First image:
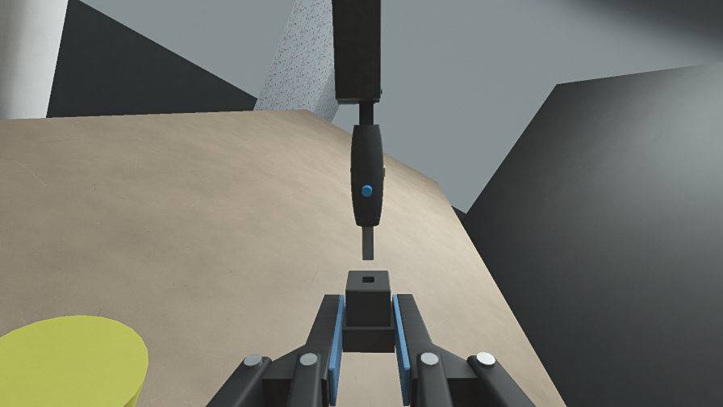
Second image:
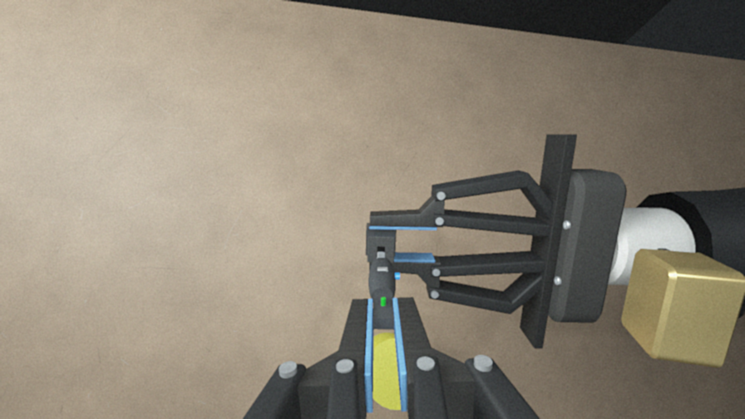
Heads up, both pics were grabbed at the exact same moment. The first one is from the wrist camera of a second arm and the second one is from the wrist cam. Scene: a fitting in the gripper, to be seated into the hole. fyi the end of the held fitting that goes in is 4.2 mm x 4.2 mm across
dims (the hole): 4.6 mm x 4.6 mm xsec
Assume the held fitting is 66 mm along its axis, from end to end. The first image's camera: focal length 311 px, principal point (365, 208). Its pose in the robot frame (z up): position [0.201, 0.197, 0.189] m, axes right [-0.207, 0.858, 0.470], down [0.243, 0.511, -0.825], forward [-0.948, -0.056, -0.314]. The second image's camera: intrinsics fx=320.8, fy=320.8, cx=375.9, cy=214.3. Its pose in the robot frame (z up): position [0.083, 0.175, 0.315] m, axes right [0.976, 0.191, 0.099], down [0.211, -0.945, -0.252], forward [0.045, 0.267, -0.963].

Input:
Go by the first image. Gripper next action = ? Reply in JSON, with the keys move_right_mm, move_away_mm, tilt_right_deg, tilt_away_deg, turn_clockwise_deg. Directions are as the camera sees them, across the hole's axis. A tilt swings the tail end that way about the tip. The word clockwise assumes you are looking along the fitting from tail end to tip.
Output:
{"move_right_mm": 0.0, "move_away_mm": 0.0, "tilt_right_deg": 0, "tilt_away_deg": 0, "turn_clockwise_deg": 0}
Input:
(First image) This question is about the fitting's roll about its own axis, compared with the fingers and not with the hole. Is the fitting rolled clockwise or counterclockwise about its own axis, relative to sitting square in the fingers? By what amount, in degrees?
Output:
Unclear from this view: somewhere between 9 degrees clockwise and 24 degrees counterclockwise. I'd look again from closer, or from another side.
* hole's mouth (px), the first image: (368, 279)
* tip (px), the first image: (368, 258)
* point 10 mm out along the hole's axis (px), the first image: (368, 254)
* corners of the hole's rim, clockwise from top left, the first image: (362, 276), (374, 276), (374, 282), (361, 282)
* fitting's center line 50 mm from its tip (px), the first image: (366, 113)
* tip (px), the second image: (381, 255)
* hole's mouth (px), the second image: (381, 250)
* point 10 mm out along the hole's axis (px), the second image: (381, 256)
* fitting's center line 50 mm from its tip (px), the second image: (382, 301)
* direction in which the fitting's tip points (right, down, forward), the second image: [0.00, -0.25, 0.97]
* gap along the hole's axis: 8.5 mm
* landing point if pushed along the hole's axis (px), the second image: (381, 250)
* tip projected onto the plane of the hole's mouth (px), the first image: (368, 279)
